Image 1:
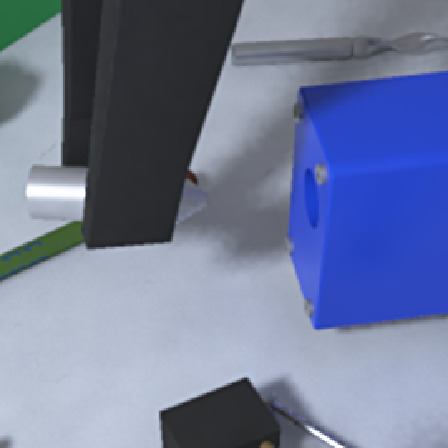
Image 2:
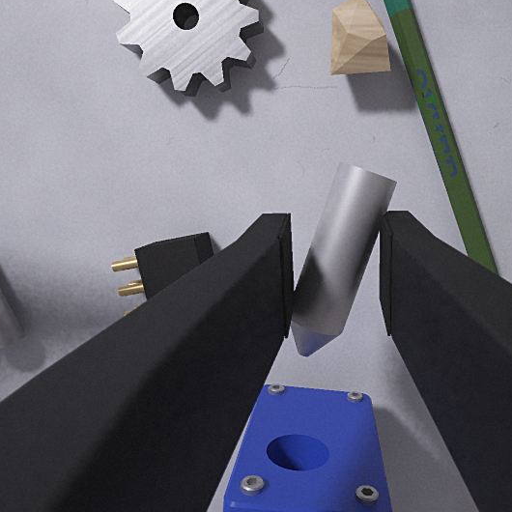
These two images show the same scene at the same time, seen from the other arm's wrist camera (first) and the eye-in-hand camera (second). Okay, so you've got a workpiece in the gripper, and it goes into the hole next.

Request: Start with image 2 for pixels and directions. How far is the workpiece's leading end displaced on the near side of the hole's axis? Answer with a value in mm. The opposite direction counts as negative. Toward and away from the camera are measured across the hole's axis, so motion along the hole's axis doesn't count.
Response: 5

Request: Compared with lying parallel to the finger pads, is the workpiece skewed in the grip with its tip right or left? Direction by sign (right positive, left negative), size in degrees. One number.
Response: -21

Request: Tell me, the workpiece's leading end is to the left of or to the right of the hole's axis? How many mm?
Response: Left, 1 mm

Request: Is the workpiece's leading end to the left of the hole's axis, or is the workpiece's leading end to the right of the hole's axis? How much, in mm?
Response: Left, 1 mm

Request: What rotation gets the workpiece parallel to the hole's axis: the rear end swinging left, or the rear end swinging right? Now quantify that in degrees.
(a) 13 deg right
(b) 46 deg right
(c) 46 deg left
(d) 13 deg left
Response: d

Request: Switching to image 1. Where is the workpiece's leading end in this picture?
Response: (208, 199)

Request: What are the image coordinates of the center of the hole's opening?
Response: (311, 198)

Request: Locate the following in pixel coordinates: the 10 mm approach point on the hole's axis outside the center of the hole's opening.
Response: (273, 202)

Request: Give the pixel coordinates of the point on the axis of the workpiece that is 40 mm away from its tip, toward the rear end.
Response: (50, 192)

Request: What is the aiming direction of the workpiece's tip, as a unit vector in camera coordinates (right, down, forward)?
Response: [1.00, 0.05, -0.06]

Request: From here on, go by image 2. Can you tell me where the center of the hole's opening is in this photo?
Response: (298, 451)

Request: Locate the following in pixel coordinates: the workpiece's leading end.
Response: (303, 353)

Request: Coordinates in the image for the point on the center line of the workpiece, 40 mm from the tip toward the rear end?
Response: (361, 190)

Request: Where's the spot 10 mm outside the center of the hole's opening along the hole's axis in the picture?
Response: (302, 413)

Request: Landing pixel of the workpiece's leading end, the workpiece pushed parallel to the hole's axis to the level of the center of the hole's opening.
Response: (292, 462)

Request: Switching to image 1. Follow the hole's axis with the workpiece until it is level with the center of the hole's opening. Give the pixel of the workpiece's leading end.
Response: (313, 187)

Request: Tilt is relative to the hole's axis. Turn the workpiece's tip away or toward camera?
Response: away

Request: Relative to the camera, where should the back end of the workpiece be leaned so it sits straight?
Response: Toward the camera
